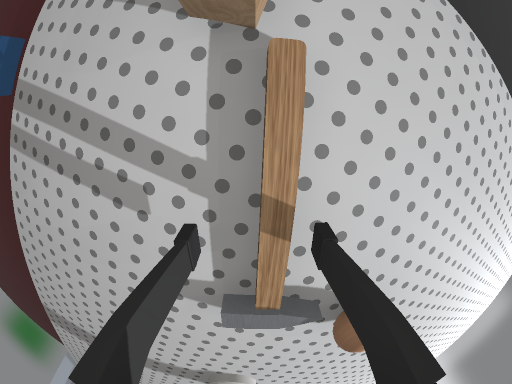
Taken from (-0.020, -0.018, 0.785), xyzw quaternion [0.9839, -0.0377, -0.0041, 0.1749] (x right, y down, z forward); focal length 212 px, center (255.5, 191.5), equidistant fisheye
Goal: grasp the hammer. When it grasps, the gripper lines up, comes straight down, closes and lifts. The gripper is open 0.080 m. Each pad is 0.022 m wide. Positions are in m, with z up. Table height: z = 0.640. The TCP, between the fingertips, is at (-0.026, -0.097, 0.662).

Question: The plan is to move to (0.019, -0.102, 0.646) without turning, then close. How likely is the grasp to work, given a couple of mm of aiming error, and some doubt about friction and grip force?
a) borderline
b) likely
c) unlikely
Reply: c

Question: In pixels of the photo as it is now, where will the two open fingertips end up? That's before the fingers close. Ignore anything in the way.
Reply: (262, 228) and (358, 224)

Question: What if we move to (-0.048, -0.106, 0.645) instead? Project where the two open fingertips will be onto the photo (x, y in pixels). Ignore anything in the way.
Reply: (180, 236) and (279, 237)

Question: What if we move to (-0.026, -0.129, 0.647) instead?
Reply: (211, 260) and (306, 259)
